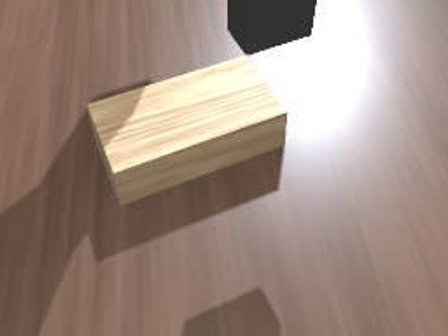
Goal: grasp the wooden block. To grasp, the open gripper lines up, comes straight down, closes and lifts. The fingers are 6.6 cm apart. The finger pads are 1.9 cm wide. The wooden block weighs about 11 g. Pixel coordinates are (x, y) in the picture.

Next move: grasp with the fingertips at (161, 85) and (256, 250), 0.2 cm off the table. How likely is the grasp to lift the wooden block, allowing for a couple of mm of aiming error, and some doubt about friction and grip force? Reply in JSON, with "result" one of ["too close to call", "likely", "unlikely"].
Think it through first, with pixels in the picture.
Way in: clear.
The fingers overlap it by 1.2 cm from their tips.
Width at the pads: 2.6 cm
Once gripped, the pads press on it head-on.
Weight: about 11 g
Center of mass: (187, 124), 0.1 cm horizontally from the middle of where it's gripped
The pads can hold that.
Answer: {"result": "likely"}
